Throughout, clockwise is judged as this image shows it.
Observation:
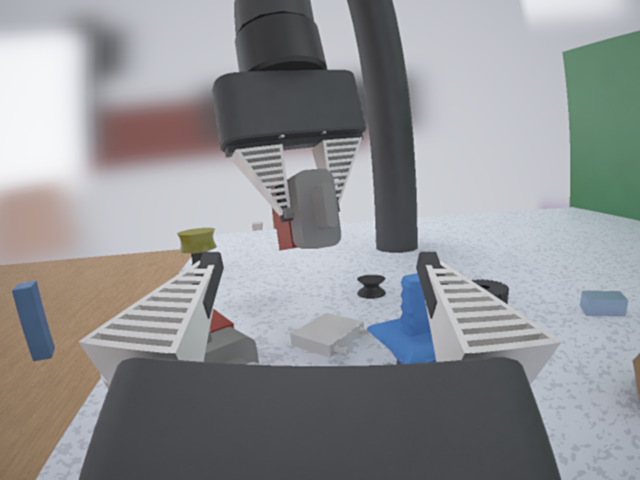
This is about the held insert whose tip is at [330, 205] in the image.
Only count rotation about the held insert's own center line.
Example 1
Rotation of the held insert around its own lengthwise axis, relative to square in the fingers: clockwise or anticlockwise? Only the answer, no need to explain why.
Clockwise

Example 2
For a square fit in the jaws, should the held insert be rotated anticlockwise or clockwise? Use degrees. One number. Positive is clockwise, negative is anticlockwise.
-3
